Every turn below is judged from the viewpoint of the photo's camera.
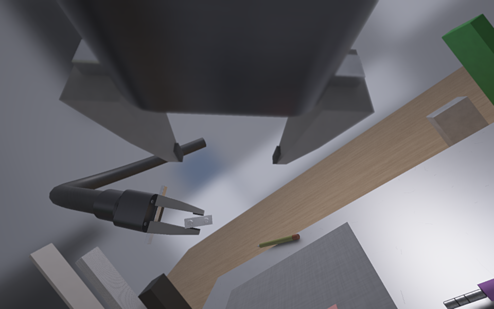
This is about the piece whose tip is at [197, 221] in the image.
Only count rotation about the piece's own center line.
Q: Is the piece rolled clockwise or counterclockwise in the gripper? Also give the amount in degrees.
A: 18 degrees counterclockwise
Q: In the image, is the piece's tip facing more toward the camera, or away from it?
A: Toward
